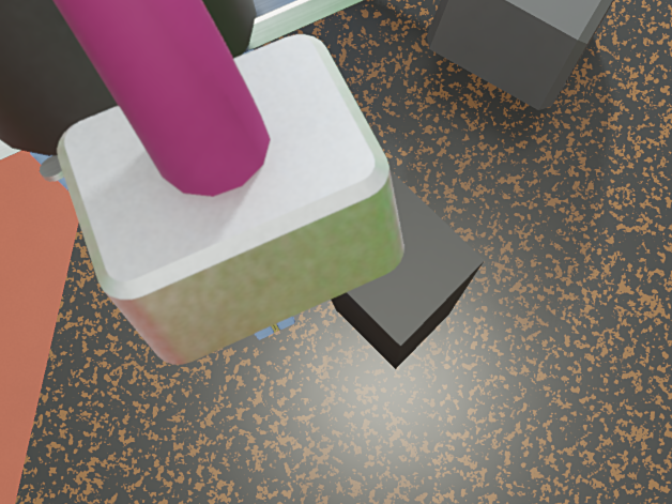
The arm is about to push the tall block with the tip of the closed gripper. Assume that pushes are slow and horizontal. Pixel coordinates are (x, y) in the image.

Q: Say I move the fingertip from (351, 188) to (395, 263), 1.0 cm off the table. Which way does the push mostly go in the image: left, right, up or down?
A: down

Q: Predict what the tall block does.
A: It slides, and turns clockwise by about 15° (seen from above).
